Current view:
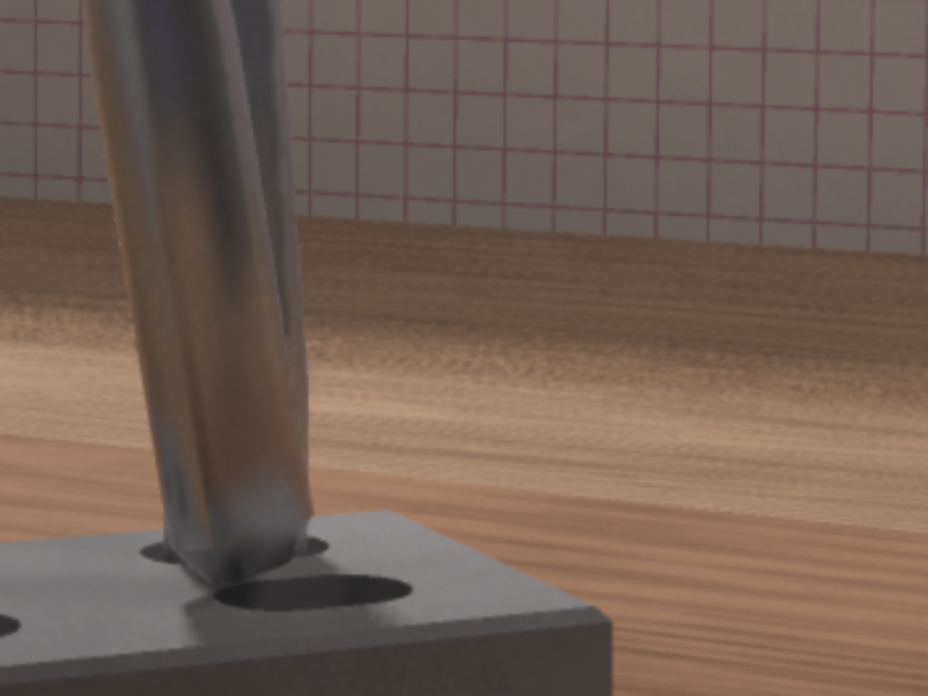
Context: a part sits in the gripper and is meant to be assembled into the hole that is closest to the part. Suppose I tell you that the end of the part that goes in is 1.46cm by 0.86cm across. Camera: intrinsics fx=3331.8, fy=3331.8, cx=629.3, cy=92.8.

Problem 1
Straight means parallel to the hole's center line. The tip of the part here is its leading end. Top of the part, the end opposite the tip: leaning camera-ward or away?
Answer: Camera-ward
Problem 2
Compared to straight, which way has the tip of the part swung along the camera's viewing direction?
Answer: Away from the camera
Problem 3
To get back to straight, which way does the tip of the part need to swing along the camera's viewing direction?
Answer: Toward the camera
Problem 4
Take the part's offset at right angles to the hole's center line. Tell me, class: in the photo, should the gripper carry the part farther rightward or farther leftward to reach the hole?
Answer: It should carry it farther rightward.
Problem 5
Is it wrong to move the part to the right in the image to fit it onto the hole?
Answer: No
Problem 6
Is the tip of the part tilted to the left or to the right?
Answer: The tip is tilted to the right.
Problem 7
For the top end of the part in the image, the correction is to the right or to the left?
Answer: right
